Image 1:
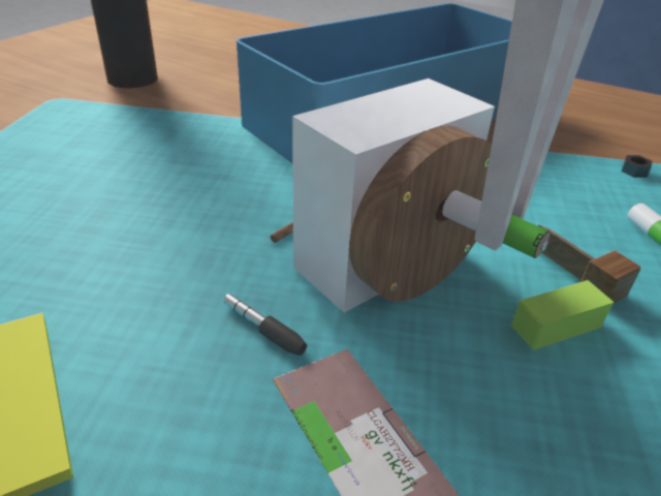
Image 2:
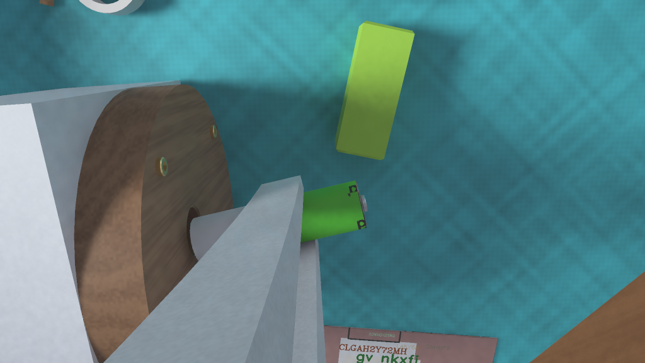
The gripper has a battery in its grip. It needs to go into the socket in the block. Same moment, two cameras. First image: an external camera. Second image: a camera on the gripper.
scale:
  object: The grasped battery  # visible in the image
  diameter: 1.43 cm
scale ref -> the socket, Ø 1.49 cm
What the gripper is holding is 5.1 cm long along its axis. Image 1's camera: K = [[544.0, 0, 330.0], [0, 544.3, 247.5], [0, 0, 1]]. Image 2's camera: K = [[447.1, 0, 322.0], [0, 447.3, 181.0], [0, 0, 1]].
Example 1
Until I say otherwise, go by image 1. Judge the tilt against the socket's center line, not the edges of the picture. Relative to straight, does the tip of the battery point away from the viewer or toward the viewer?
toward
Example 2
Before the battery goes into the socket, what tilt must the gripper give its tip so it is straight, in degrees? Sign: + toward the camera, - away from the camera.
-8°
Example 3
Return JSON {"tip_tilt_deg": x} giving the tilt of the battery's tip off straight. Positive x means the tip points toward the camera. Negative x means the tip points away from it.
{"tip_tilt_deg": 8}
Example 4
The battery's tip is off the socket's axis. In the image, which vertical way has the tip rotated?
Down
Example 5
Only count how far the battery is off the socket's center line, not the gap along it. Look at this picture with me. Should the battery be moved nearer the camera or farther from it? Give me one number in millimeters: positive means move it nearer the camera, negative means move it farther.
-4 mm
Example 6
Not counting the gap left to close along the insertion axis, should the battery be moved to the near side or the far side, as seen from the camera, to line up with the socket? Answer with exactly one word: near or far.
far
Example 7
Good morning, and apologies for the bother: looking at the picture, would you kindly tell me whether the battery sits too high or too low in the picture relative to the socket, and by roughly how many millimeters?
Too high, by 4 mm
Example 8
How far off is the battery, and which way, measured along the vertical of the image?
4 mm toward the top
